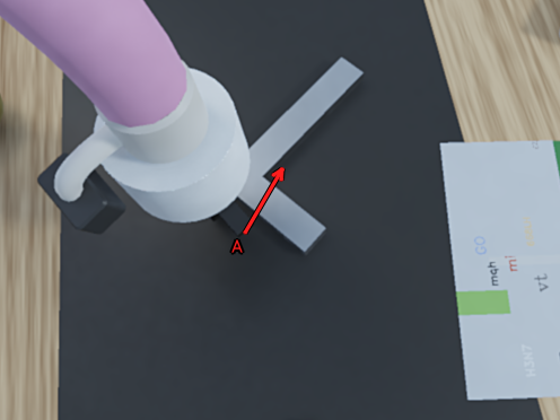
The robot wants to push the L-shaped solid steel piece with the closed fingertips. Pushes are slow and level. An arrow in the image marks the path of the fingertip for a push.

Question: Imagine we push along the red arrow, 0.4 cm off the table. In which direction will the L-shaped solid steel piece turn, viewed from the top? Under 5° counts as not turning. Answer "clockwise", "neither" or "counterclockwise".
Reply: neither
